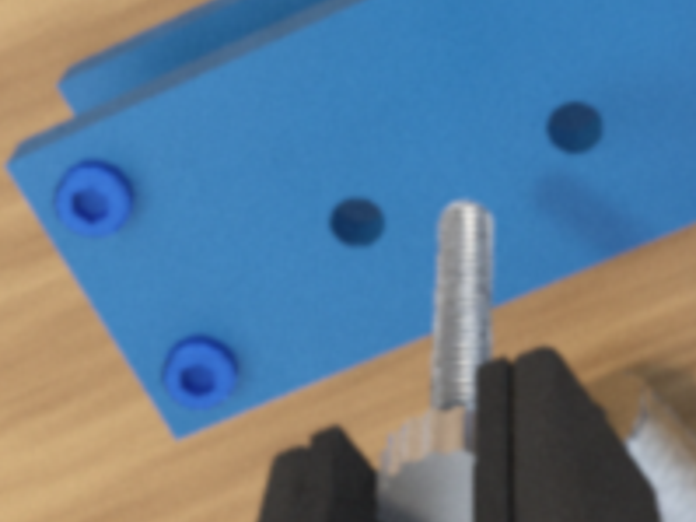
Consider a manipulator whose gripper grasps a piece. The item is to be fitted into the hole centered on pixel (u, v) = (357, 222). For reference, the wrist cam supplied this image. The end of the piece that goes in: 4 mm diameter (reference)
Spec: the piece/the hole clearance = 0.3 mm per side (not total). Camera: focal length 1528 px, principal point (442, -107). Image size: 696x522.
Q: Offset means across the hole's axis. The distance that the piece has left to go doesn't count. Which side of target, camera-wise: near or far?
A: Near.
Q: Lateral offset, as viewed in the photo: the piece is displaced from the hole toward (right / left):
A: Right
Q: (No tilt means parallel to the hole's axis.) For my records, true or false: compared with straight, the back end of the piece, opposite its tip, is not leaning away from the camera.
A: False
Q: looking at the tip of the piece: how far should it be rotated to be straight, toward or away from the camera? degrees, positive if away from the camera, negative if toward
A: +10°
